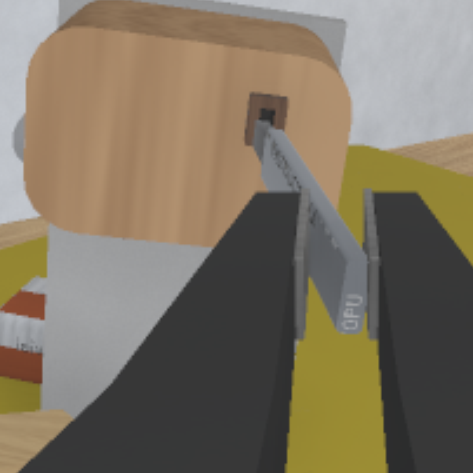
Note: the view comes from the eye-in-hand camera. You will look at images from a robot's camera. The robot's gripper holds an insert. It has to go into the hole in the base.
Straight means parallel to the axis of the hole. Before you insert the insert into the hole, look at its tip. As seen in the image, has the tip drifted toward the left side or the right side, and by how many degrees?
The left side, 7 degrees
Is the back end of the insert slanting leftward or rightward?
It slants rightward.
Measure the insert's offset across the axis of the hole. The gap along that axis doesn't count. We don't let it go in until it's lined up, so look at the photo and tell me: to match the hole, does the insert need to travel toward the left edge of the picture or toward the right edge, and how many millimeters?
Toward the right edge, 1.4 mm
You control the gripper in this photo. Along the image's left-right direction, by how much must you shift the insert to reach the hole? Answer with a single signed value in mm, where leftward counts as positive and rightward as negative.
-1.4 mm
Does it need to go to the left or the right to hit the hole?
right
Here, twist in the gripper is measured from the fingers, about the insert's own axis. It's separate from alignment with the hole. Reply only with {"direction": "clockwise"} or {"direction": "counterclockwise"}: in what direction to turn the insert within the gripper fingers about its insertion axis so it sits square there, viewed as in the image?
{"direction": "counterclockwise"}
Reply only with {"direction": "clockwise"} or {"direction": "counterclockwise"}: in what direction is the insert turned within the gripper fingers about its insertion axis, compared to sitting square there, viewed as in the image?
{"direction": "clockwise"}
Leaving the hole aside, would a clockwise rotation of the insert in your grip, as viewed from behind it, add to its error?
Yes
